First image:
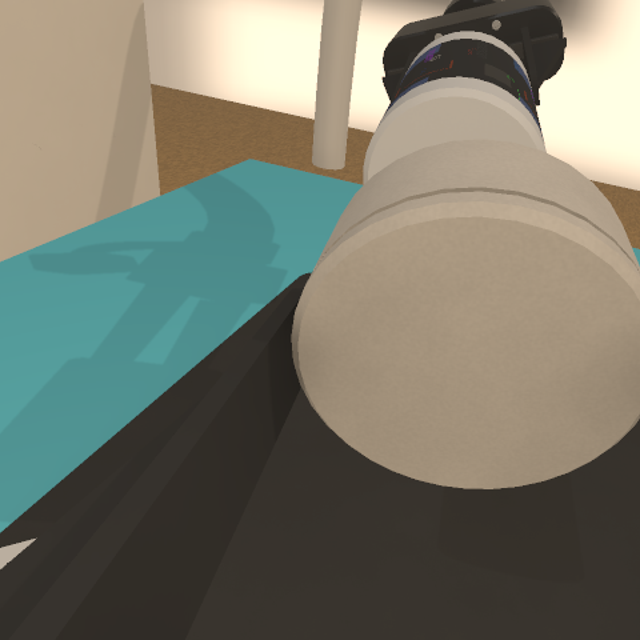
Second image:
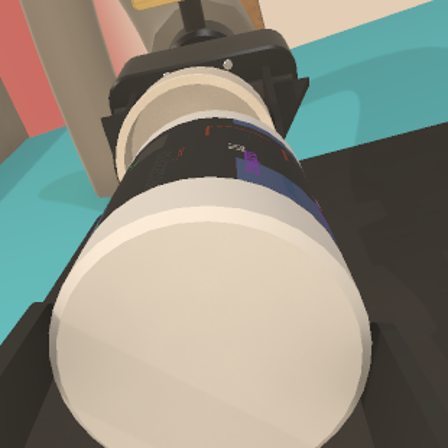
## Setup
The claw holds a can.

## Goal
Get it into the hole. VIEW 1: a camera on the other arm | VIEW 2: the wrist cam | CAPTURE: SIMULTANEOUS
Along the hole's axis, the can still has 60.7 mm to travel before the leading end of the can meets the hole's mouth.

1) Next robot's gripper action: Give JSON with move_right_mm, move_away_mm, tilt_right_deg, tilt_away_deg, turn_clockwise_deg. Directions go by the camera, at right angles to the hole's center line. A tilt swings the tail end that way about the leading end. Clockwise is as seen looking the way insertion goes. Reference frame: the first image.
{"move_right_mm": 8.2, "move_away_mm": -1.8, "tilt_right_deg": 0, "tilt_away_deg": 0, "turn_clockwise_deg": 0}

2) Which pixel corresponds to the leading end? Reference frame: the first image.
(454, 188)

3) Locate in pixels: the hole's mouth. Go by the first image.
(475, 287)

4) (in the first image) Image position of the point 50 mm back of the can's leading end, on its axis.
(461, 138)

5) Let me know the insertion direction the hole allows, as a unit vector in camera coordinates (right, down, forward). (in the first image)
[-0.09, 0.59, -0.80]

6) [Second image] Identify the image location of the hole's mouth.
(196, 162)

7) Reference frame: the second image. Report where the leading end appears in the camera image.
(213, 204)

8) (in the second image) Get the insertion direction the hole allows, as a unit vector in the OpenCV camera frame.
[0.11, -0.48, 0.87]

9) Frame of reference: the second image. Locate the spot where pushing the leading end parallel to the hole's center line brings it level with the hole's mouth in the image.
(216, 161)

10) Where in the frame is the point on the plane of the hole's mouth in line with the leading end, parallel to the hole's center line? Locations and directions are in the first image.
(440, 290)

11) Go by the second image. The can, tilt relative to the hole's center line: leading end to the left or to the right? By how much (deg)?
left, 0.4°
